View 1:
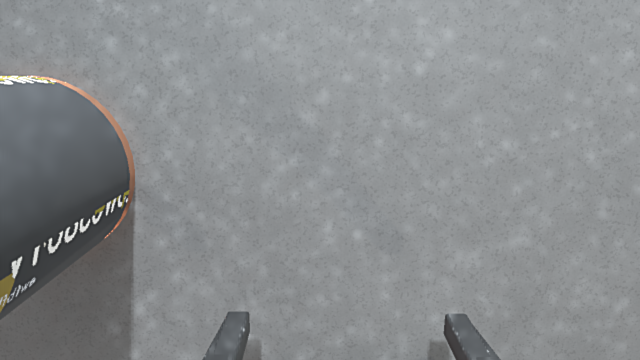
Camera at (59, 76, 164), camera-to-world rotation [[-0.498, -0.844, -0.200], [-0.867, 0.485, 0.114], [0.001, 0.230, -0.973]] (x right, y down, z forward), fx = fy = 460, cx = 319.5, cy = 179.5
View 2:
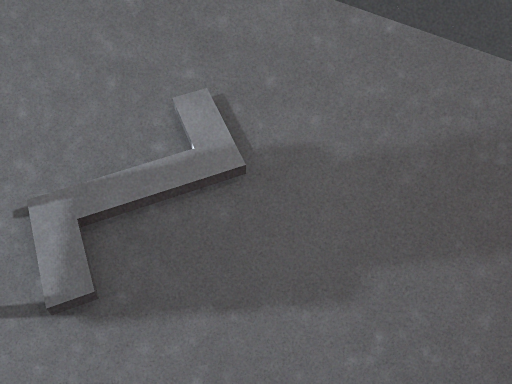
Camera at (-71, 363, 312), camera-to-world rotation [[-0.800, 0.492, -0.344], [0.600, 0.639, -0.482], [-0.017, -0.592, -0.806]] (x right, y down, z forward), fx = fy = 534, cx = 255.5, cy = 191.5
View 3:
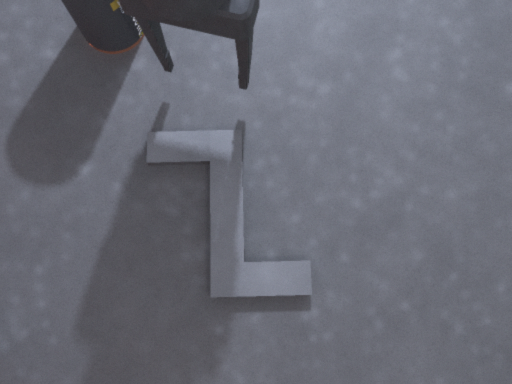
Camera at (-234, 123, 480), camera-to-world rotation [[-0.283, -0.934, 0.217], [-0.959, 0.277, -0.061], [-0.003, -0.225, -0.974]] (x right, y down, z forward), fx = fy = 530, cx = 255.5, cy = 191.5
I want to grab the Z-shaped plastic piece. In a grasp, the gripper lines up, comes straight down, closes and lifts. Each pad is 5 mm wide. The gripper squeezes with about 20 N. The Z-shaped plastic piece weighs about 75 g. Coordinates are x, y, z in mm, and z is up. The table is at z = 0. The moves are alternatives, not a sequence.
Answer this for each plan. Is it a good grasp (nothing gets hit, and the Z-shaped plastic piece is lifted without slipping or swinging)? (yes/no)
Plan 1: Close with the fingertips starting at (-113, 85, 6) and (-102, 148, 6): yes
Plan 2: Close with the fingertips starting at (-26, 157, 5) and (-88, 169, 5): yes
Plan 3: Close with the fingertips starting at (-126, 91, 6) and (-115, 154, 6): yes
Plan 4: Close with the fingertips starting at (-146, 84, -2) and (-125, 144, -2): no
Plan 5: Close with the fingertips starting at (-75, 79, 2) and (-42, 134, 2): no
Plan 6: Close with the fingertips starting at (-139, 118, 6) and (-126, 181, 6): no
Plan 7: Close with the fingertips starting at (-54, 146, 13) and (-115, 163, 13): no
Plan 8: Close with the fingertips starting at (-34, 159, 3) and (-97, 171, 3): yes
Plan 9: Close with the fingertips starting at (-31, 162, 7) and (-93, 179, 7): yes
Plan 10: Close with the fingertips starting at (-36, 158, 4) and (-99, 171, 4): yes
